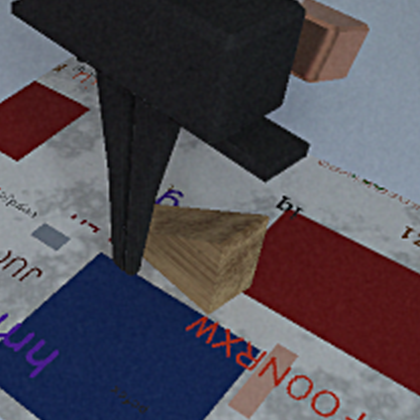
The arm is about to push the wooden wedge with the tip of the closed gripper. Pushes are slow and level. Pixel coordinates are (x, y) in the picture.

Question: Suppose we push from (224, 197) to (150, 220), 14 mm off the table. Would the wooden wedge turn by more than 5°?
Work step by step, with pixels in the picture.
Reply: In the picture, it goes mostly left.
The center of mass is at (197, 247). Projected to the push's height, it's at (196, 251).
The push's line passes above the center of mass.
Pushing left, above the center of mass, turns it counterclockwise.
Answer: Yes
